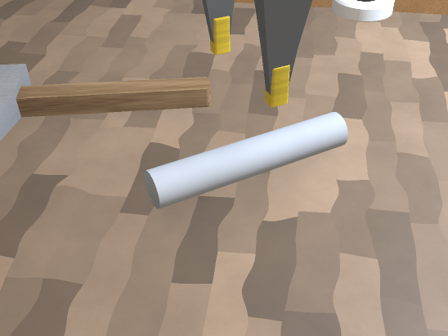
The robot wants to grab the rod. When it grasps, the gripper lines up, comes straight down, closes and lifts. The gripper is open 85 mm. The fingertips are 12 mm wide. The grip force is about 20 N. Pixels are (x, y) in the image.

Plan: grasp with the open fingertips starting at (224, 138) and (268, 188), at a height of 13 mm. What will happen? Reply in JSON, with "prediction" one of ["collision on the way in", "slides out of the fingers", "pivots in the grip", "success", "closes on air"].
{"prediction": "success"}
